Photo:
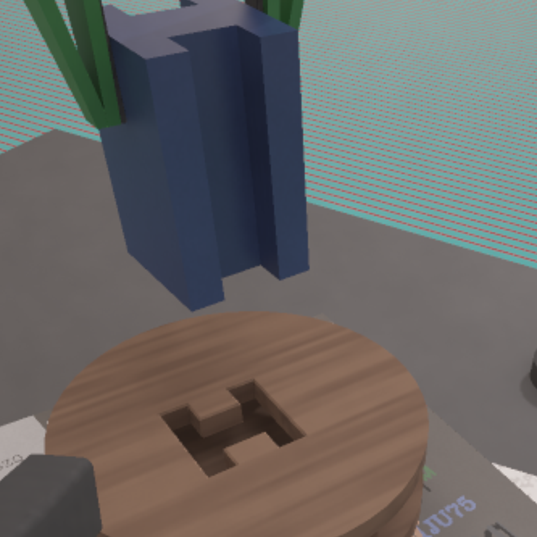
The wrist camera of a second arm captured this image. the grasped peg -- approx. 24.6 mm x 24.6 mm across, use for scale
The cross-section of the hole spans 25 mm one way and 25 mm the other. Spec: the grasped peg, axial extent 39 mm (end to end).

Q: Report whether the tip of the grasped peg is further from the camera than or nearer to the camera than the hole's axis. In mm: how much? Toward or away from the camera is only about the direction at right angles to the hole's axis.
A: 5.7 mm nearer
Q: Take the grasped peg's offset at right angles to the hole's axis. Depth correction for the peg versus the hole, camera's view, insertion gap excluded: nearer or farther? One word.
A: farther
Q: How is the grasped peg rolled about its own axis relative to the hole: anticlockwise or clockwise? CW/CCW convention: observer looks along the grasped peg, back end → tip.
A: anticlockwise
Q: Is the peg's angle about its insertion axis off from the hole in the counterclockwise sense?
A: Yes.
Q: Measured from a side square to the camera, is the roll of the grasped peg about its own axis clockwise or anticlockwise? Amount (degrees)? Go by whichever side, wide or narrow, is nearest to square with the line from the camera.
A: 26 degrees anticlockwise
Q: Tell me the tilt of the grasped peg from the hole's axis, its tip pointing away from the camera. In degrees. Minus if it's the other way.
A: 0
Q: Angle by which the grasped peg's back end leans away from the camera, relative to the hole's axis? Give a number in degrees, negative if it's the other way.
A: 0
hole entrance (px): (231, 424)
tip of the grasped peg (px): (218, 261)
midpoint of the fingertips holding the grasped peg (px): (192, 102)
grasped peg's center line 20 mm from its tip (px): (202, 150)
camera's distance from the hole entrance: 18.5 cm
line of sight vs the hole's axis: 50 degrees
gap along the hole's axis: 44.5 mm
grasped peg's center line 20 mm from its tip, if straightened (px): (202, 150)
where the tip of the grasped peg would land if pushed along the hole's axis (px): (243, 439)
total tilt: 0 degrees
